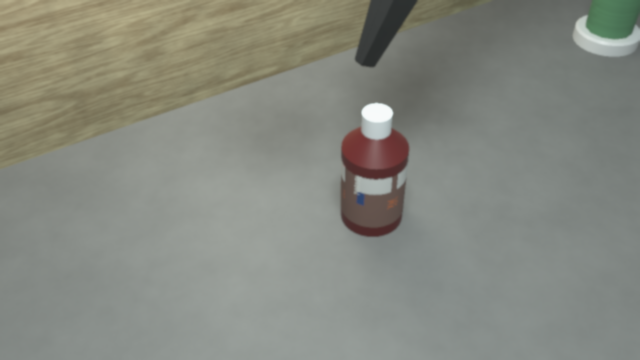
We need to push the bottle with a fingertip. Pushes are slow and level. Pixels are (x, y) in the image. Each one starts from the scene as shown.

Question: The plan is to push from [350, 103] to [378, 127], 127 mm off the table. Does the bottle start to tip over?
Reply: Yes.

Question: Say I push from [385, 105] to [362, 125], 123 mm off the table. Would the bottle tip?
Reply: Yes.

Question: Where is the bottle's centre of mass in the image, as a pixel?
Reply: [373, 176]

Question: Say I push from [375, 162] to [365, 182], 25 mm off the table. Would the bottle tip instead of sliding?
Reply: No
